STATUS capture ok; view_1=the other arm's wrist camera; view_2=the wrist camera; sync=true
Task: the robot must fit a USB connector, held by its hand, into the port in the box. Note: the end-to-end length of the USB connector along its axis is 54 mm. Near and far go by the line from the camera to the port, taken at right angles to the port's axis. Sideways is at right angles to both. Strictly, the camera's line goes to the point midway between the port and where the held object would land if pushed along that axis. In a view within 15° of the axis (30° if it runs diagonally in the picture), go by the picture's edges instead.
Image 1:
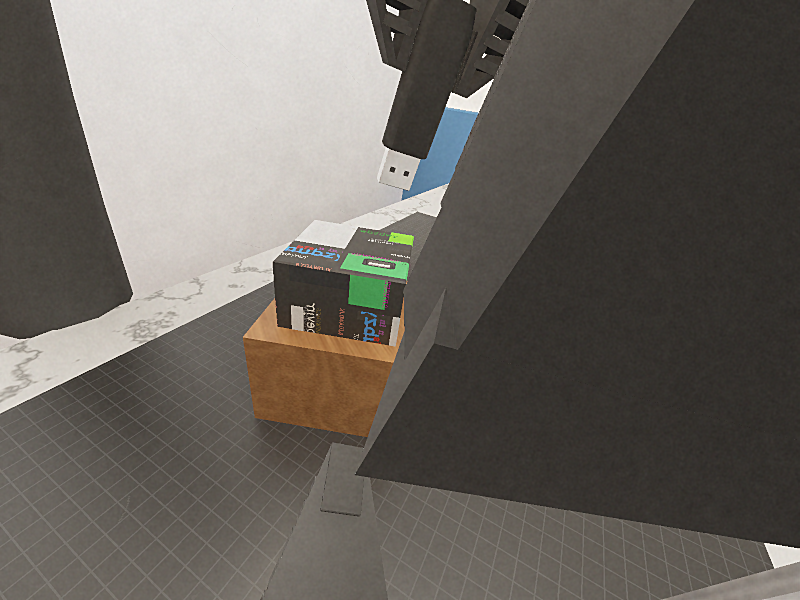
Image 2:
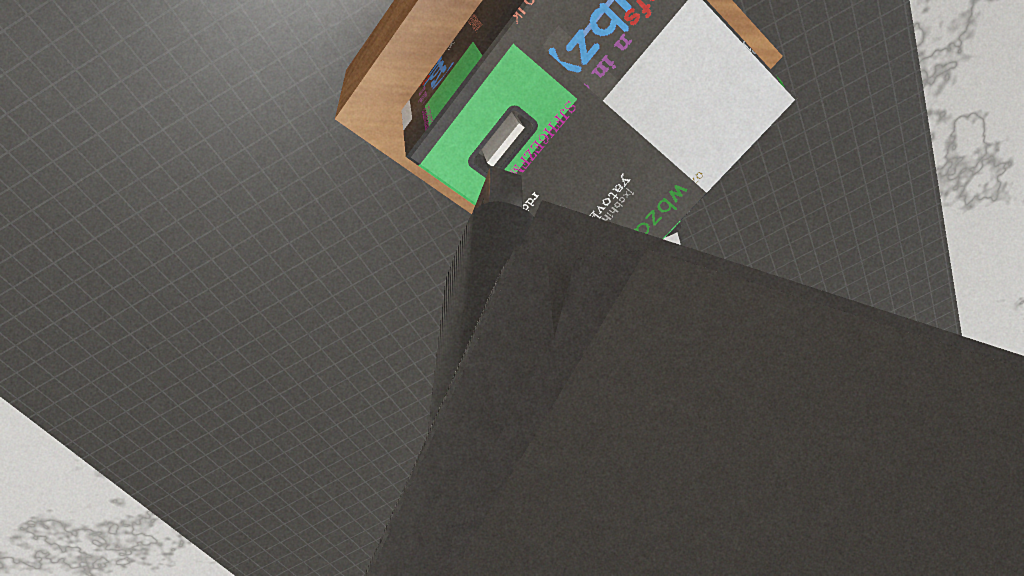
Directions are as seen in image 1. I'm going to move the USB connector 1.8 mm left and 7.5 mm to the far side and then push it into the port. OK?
No. Swing the USB connector's rear end 12 deg left and 3 deg to the far side, pivoting on its leading end. Roll it 20 deg clockwise, as seen from its rear end. Then make that move, and slide it straight in.
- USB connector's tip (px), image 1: (392, 184)
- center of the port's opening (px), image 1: (379, 263)
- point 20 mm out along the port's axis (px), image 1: (384, 220)
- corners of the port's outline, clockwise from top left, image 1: (366, 259), (393, 263), (392, 268), (364, 264)
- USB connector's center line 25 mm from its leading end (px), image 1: (417, 110)
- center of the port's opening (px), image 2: (502, 143)
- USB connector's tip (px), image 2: (491, 206)
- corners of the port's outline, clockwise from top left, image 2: (513, 108), (534, 125), (492, 177), (471, 161)
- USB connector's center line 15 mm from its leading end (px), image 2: (489, 270)
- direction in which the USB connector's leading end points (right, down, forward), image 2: [0.00, -0.61, 0.79]
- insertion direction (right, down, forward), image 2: [-0.16, -0.49, 0.86]
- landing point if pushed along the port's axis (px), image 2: (464, 131)
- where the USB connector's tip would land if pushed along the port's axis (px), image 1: (382, 272)

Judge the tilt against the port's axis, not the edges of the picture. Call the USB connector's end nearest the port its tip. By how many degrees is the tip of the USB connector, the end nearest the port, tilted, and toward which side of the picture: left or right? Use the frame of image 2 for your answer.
11° to the right

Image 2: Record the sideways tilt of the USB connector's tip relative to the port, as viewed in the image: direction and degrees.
Right, 11°

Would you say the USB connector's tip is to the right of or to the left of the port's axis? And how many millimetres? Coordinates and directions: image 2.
5.6 mm left

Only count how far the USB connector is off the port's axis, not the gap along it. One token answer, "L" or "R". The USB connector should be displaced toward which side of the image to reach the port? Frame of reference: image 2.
R
